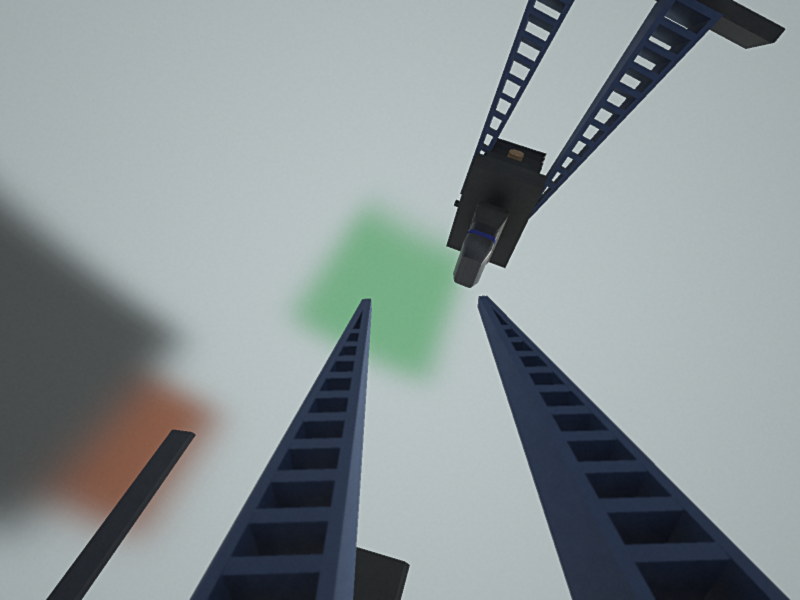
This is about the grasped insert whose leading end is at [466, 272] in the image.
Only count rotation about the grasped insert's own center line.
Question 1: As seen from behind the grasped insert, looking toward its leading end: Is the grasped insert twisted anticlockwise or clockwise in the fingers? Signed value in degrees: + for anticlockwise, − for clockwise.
-11

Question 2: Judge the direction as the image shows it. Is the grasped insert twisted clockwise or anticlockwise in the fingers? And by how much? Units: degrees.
11° anticlockwise
